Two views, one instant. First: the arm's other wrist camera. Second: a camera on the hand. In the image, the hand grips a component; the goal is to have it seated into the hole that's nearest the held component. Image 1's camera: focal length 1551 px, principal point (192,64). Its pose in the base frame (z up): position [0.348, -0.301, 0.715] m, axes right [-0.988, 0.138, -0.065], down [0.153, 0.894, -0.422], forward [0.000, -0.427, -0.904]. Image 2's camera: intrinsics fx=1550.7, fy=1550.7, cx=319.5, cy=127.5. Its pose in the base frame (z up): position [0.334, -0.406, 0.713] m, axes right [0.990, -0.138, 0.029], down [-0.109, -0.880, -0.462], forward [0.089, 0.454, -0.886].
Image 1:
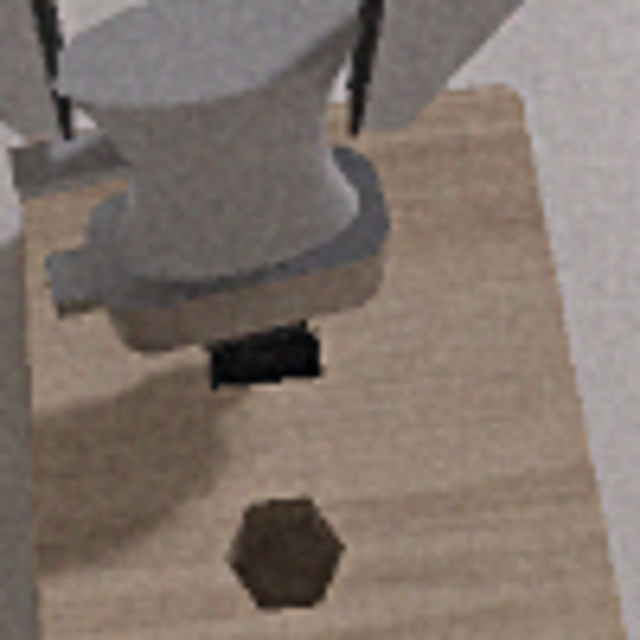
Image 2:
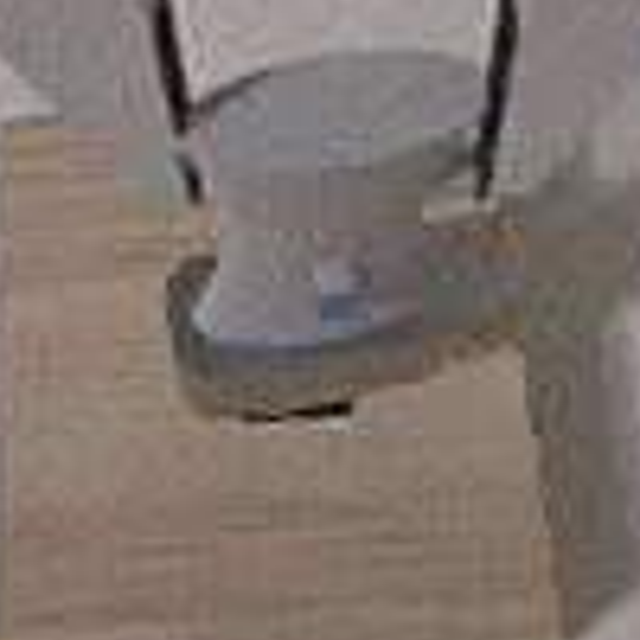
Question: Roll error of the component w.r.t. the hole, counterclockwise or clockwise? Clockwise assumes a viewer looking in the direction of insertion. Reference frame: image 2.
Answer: counterclockwise
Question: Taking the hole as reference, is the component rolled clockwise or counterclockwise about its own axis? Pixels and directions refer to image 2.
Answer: counterclockwise
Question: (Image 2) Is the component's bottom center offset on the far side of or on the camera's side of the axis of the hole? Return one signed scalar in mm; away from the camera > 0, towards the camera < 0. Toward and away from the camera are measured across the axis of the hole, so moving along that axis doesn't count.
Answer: -2.1
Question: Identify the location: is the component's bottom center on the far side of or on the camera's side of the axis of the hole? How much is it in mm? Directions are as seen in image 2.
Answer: camera's side, 2.1 mm
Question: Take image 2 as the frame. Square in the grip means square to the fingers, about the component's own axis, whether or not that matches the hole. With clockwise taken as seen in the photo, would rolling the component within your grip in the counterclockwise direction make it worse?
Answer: Yes
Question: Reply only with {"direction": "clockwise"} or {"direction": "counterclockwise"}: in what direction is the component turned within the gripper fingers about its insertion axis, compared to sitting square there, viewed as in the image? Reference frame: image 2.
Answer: {"direction": "counterclockwise"}
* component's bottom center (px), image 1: (249,320)
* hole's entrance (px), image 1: (264,358)
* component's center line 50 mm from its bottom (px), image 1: (226,153)
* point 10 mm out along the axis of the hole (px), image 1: (262,336)
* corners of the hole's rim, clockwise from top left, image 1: (208,341), (314,330), (320,375), (212,386)
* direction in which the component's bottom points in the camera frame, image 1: [0.07, 0.44, 0.89]
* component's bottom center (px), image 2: (307,388)
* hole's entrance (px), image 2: (294,394)
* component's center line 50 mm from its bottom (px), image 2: (324,222)
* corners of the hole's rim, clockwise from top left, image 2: (239,377), (344,369), (348,412), (242,420)
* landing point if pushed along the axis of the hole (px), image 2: (305,412)
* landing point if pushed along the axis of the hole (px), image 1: (252,341)
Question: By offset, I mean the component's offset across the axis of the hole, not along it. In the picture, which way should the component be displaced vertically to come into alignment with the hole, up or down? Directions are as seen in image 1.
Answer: Down
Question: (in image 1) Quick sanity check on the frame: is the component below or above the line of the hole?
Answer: Above
